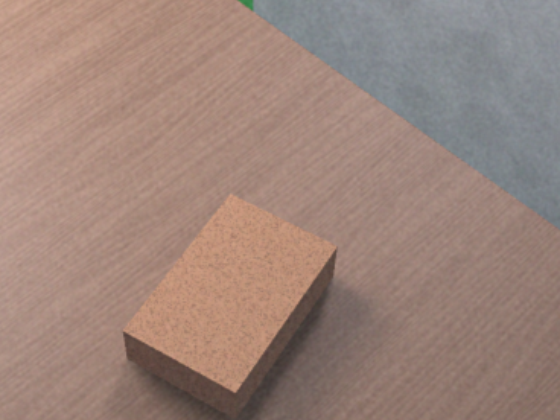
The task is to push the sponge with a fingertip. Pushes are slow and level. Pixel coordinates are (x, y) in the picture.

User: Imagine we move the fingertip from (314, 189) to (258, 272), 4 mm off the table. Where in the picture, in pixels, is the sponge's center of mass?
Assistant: (232, 302)

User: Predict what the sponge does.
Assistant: It slides along with almost no turn.
